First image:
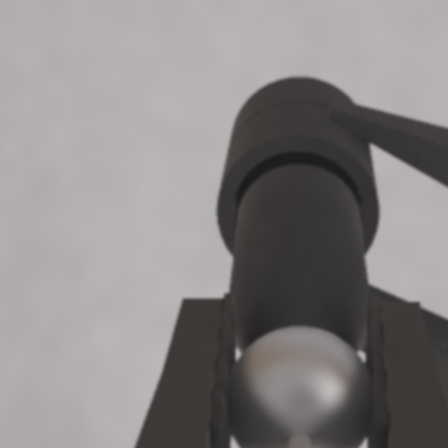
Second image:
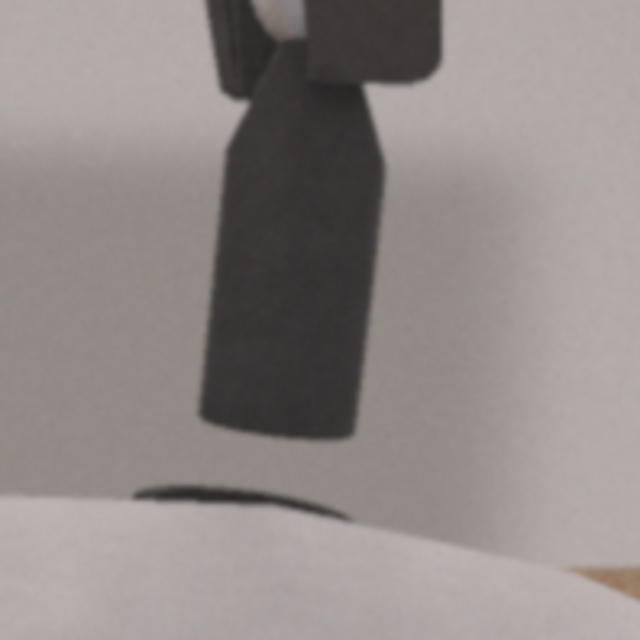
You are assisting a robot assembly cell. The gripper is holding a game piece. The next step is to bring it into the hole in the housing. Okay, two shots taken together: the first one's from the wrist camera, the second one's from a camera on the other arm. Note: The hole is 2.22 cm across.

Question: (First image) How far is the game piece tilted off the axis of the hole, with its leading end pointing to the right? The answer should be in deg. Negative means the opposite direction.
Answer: -0.7
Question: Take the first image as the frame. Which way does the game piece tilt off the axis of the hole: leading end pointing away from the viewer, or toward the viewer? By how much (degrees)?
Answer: Toward, 0.9°
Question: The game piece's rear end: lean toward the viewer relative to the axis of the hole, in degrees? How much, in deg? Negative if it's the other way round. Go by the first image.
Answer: -0.9
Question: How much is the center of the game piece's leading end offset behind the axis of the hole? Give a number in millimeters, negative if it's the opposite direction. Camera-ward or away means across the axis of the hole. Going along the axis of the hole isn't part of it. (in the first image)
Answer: -2.9
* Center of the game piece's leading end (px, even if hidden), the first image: [298, 221]
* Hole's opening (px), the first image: [298, 214]
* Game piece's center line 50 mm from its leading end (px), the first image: [299, 381]
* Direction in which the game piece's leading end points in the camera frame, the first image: [-0.02, -0.45, 0.89]
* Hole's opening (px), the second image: [244, 508]
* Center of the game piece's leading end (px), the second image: [276, 426]
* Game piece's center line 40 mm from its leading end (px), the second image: [311, 102]
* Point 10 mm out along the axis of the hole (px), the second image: [254, 428]
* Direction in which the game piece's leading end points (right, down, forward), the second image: [-0.10, 0.96, 0.25]
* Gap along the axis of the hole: 10.4 mm
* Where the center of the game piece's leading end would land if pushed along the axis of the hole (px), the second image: [265, 509]
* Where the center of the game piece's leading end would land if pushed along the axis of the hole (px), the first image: [299, 198]
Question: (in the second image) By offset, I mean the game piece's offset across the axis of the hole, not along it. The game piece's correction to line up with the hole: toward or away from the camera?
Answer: Toward
